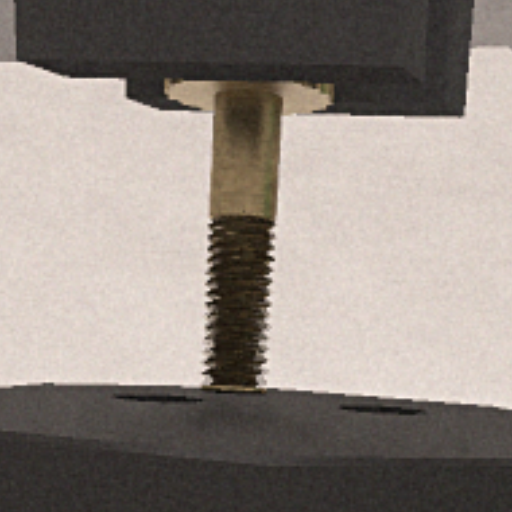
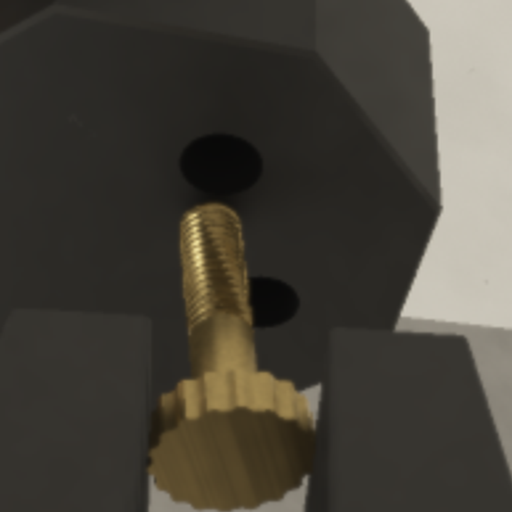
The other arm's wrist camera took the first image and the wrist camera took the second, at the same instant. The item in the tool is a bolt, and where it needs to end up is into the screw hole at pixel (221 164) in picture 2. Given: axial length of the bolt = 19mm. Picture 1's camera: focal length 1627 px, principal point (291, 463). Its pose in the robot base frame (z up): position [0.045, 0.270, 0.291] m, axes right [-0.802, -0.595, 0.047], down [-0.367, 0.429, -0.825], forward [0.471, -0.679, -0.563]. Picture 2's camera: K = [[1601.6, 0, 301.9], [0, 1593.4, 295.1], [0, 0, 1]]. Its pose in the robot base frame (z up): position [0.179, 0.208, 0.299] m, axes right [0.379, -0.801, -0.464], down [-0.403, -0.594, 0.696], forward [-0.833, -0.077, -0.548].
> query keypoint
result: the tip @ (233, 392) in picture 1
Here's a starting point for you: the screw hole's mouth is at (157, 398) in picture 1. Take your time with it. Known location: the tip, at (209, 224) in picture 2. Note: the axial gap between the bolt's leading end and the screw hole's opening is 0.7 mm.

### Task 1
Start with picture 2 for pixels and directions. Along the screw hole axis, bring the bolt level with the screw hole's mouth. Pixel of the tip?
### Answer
(210, 216)

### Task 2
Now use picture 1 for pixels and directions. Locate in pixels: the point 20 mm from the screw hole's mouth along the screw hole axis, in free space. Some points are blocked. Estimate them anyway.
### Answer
(172, 43)

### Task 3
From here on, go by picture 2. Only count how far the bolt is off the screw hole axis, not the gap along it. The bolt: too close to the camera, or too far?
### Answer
Too far

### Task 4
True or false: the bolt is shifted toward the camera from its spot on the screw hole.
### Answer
False

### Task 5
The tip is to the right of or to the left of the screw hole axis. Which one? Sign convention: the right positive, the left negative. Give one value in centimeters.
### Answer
-0.05

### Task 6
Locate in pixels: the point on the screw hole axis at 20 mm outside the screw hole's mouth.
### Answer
(205, 414)

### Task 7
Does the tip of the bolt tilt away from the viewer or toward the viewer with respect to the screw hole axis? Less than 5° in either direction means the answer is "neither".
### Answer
neither

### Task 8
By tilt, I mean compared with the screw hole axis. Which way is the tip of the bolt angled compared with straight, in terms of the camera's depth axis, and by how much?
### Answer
Away from the camera, 2°

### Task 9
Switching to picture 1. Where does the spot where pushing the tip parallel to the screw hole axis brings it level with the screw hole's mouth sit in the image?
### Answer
(232, 404)

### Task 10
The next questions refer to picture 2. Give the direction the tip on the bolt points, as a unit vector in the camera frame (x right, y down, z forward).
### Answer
[-0.11, -0.72, 0.69]
